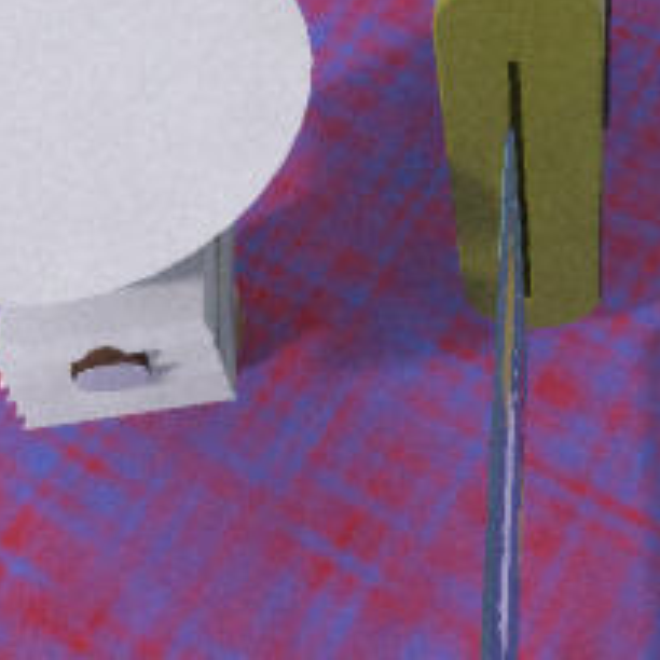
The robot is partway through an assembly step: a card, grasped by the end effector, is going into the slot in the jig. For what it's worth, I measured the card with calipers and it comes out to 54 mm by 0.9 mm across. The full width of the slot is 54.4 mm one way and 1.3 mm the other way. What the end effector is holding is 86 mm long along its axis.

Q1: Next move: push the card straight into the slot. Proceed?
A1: Yes. It's lined up and straight, so slide it straight in.
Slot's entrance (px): (520, 193)
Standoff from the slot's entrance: 8.9 mm
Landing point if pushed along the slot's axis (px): (520, 193)
